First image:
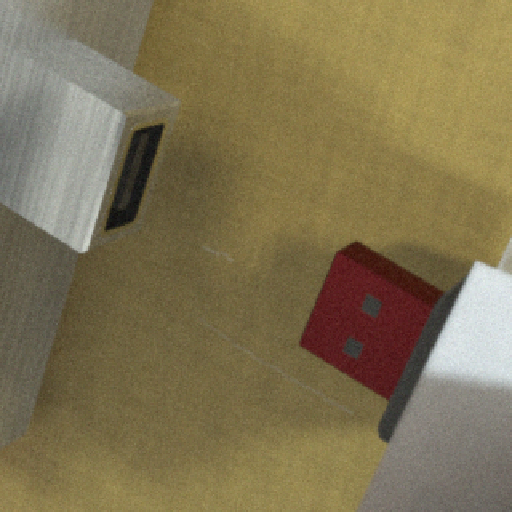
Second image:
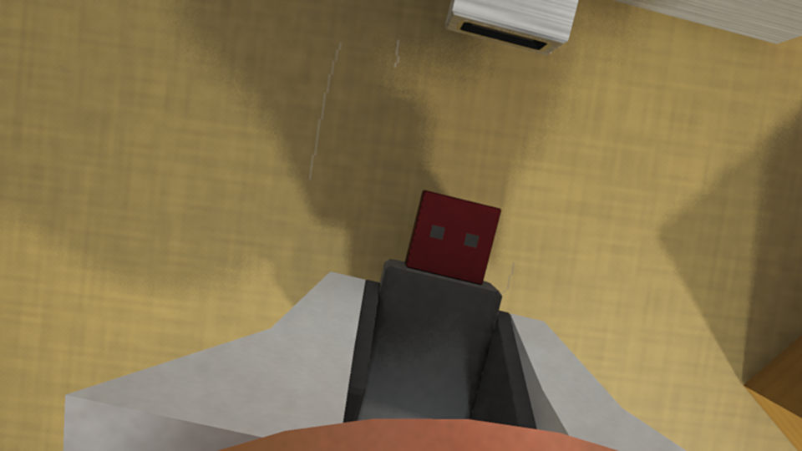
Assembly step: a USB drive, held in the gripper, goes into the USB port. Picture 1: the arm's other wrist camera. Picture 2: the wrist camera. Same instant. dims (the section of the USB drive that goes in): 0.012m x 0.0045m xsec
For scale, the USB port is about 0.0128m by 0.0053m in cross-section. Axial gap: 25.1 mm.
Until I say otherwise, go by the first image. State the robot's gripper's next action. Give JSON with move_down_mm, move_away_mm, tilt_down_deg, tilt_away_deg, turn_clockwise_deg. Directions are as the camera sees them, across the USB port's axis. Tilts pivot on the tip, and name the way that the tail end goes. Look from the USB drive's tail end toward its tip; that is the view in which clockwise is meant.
{"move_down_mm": 0.1, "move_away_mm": -0.3, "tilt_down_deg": 0, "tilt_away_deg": 0, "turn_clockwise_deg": 0}
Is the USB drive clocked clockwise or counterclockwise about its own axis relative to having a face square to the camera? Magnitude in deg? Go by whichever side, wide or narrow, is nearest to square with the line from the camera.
Counterclockwise, 30°
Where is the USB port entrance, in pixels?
(134, 177)
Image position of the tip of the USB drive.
(326, 292)
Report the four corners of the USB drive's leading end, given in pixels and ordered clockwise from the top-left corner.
(335, 250), (356, 238), (317, 330), (296, 345)
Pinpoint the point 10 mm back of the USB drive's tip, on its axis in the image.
(407, 341)
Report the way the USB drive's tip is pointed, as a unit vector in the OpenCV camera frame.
[-0.85, -0.49, 0.18]
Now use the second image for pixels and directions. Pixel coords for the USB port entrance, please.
(502, 36)
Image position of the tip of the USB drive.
(461, 198)
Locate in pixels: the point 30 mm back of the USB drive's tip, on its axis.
(414, 386)
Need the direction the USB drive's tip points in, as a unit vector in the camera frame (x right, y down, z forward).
[0.24, -0.97, -0.06]
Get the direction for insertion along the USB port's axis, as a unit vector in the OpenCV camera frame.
[0.24, -0.97, -0.06]
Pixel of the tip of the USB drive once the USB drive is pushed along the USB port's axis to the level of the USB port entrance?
(502, 36)
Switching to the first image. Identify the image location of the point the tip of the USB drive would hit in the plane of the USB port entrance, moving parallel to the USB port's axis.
(135, 177)
